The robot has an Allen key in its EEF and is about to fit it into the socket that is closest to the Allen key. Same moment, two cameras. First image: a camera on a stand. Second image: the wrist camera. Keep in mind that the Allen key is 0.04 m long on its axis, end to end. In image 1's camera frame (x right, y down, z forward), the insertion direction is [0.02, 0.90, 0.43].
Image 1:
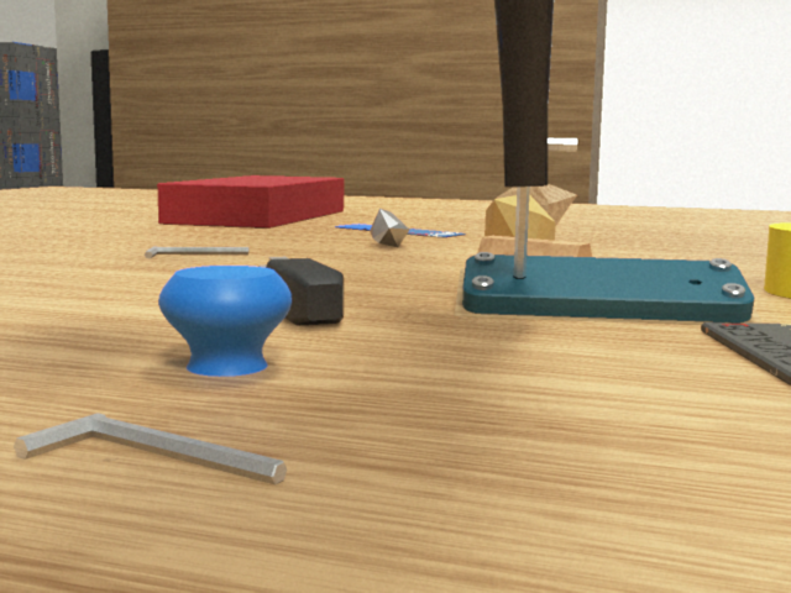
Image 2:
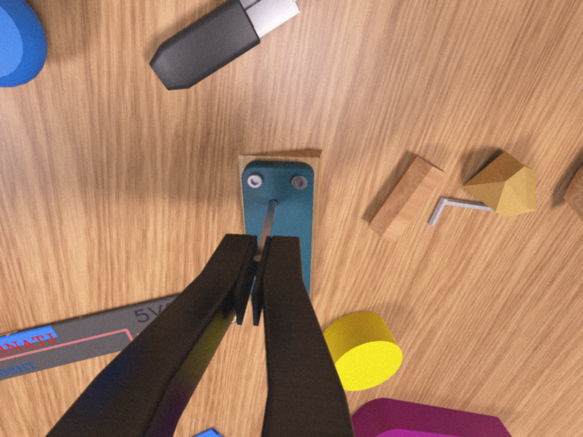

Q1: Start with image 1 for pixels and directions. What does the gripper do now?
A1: It's lined up and straight, so guide it straight in.
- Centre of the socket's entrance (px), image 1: (519, 276)
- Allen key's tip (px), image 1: (519, 276)
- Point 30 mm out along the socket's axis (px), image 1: (523, 174)
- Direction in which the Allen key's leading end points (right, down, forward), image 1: [0.02, 0.90, 0.43]
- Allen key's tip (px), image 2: (273, 203)
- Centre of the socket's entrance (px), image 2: (273, 203)
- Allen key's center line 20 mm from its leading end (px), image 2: (266, 230)
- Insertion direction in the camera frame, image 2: [0.07, -0.52, 0.85]
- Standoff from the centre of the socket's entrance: 0.0 cm
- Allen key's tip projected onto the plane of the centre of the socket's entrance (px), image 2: (273, 203)
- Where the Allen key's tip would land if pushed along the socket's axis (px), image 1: (519, 276)
